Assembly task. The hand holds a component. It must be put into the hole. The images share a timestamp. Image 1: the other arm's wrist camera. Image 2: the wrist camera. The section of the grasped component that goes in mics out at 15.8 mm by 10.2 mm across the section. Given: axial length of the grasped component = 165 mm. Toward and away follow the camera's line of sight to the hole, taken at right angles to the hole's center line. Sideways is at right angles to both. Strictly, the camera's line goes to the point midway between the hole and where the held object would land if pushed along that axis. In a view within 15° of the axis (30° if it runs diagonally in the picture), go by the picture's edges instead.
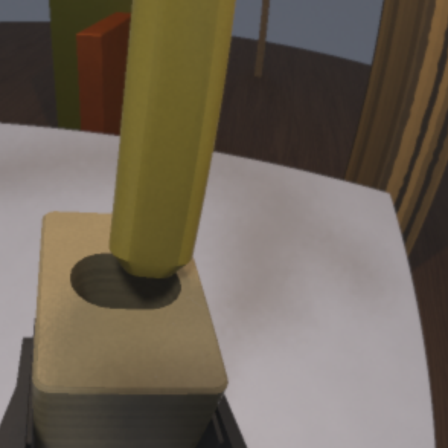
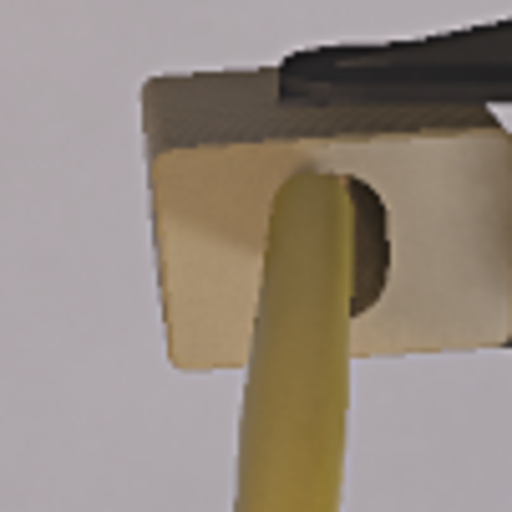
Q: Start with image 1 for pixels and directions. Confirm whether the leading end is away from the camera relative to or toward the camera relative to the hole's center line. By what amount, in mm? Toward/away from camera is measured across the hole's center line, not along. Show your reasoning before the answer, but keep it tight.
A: Image 1: leading end at (148, 268), hole at (126, 279)
Image 2: leading end at (311, 220), hole at (331, 249)
Let g be the gap along the axis, d the offset away from image 1's camera, and s the offset to the right in image 1
s ≈ 3.7 mm
In image 1 it looks 2.7 mm out along the axis: 0.75 g + 0.66 d - 0.02 s = 2.7
In image 2 it looks -1.0 mm across the axis (right is positive): -0.84 d + 0.54 s = -1.0
Solving: g = 0.6 mm, d = 3.6 mm
So: Away, 3.6 mm

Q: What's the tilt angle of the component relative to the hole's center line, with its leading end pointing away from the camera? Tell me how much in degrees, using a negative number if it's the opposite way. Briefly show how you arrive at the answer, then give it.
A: Leading end at (148, 268)
30 mm back along its center line: (171, 111)
If it were straight, that would be at (176, 121)
The difference has a component of 11.0 px away from the camera
At about 2.22 px/mm, that's 11.0 / 2.22 = 5.0 mm
Its back end leans asin(5.0 / 30) = 10° that way, so its leading end points toward the camera
So: -10

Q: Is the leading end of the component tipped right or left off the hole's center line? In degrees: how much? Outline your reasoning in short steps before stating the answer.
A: Leading end at (148, 268)
30 mm back along its center line: (171, 111)
If it were straight, that would be at (176, 121)
The difference has a component of 6.2 px left
At about 6.33 px/mm, that's 6.2 / 6.33 = 1.0 mm
Its back end leans asin(1.0 / 30) = 2° that way, so its leading end points right
So: Right, 2°

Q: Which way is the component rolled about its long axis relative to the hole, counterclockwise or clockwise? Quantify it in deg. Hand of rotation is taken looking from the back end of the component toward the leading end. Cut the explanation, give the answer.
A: Clockwise, 5°

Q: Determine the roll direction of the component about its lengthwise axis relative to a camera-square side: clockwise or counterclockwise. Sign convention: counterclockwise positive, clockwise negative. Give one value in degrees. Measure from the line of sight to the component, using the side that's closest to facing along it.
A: 8

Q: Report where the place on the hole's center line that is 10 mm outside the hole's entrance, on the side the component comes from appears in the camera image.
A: (133, 236)

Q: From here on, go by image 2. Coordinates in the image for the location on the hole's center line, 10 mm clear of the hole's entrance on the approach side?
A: (343, 278)

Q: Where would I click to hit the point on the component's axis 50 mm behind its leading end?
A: (296, 395)

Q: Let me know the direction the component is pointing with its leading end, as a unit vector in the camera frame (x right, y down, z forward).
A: [0.15, -0.57, 0.81]

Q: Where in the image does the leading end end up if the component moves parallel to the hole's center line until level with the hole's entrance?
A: (310, 218)

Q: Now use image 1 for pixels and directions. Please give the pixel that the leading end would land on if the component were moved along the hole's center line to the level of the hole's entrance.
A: (147, 271)
